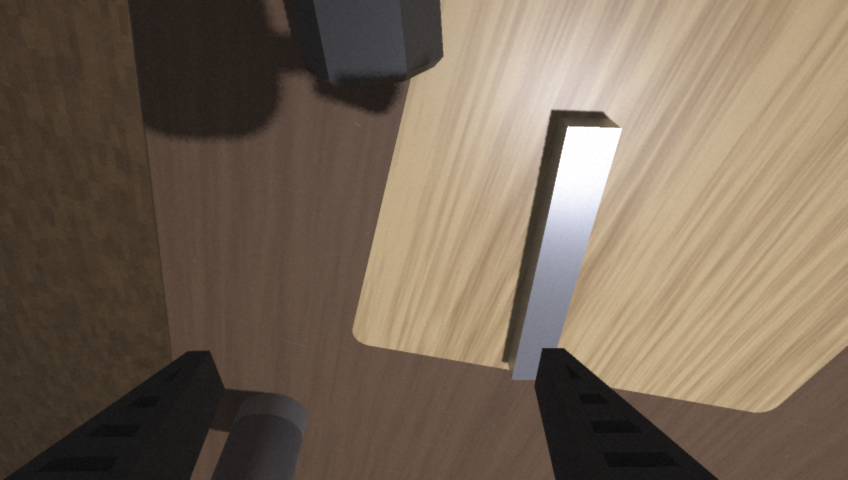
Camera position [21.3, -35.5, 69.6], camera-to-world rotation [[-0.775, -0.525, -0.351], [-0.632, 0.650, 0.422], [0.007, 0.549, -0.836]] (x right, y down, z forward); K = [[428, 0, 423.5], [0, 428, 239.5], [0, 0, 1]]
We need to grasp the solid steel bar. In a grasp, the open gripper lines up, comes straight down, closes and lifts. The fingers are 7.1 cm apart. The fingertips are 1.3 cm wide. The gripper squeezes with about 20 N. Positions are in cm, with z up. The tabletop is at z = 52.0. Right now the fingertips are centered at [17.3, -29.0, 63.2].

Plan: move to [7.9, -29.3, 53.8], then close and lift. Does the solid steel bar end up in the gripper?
No.

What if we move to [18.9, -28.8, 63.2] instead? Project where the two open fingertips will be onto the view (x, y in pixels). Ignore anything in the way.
[138, 341] and [476, 339]

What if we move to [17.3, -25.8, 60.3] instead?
[212, 346] and [441, 344]

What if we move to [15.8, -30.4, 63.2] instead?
[307, 362] and [631, 359]
